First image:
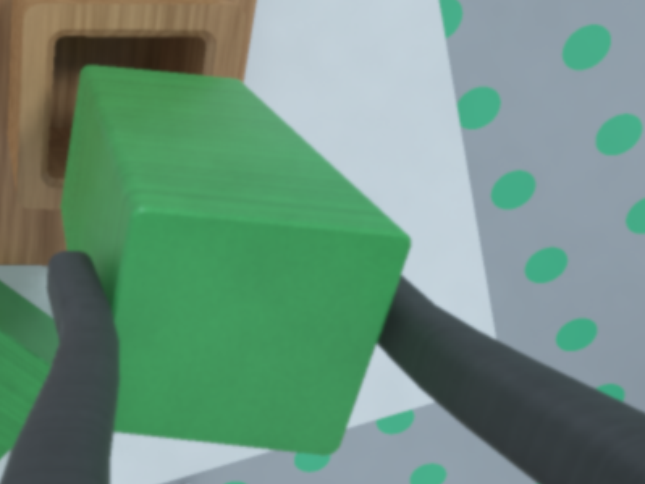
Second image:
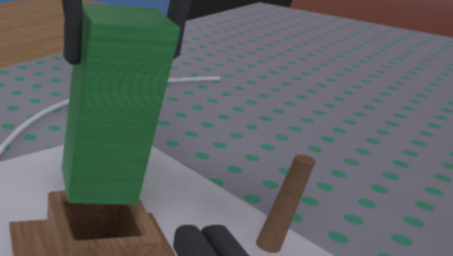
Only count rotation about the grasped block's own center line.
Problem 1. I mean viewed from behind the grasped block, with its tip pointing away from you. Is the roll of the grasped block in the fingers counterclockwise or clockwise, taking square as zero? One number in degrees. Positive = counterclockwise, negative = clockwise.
-4
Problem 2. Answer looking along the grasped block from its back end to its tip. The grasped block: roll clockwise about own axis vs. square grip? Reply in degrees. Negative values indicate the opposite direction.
4
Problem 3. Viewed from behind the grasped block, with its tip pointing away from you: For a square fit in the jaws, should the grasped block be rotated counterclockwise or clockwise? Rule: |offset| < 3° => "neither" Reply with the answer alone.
Counterclockwise
